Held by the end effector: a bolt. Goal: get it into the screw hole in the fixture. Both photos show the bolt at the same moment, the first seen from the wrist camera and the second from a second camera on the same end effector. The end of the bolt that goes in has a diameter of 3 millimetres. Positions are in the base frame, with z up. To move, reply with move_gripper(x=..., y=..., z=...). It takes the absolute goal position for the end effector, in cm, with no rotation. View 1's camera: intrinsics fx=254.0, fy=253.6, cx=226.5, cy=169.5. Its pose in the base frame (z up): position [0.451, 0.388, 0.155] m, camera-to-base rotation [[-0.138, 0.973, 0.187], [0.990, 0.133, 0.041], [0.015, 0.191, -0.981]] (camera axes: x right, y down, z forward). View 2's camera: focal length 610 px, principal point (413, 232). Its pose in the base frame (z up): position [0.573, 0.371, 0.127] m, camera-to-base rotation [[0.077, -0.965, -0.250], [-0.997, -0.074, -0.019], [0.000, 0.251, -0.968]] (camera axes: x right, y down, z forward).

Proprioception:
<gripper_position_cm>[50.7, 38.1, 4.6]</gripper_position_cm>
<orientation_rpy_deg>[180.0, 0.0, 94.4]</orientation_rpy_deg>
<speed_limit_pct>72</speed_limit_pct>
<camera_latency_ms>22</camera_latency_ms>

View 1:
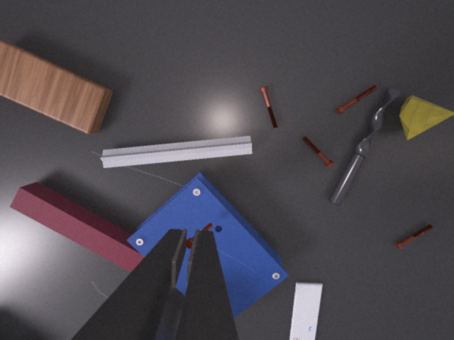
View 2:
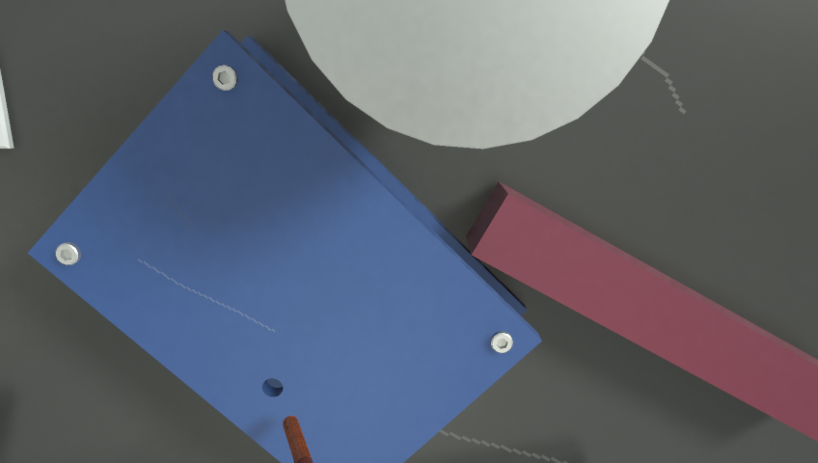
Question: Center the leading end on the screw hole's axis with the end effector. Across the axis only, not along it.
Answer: move_gripper(x=51.1, y=38.6, z=4.6)
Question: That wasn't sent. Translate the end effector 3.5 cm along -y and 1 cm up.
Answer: move_gripper(x=50.7, y=34.6, z=5.6)
